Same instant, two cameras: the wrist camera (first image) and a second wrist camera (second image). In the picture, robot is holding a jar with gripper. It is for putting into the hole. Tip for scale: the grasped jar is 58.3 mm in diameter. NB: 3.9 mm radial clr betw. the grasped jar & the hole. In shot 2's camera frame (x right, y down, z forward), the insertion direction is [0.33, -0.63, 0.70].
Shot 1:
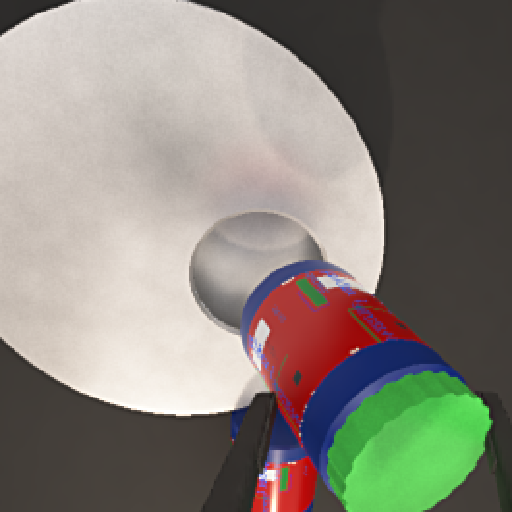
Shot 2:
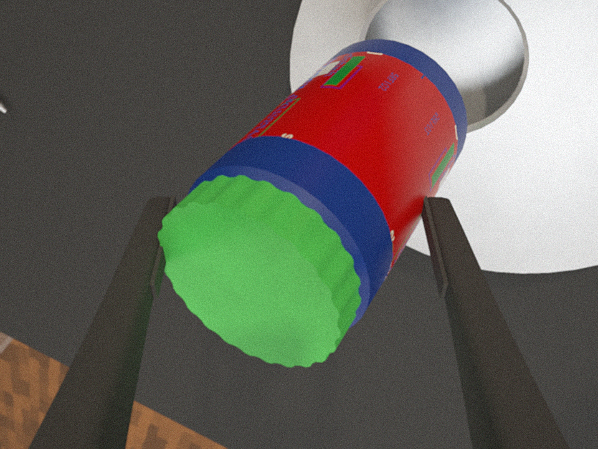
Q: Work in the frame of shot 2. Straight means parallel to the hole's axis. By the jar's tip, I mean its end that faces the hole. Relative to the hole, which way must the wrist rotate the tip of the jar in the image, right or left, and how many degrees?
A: Left, 9 degrees
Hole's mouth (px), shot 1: [262, 279]
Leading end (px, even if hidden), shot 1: [303, 321]
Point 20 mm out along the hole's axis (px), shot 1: [269, 297]
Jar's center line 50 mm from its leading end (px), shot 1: [353, 382]
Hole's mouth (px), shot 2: [439, 63]
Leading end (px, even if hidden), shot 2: [389, 114]
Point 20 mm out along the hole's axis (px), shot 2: [430, 86]
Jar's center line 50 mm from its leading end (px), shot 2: [327, 189]
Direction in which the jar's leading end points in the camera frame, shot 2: [0.48, -0.58, 0.65]
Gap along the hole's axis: 45.8 mm
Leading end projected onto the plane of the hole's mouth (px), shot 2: [414, 59]
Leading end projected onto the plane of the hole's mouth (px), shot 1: [282, 276]
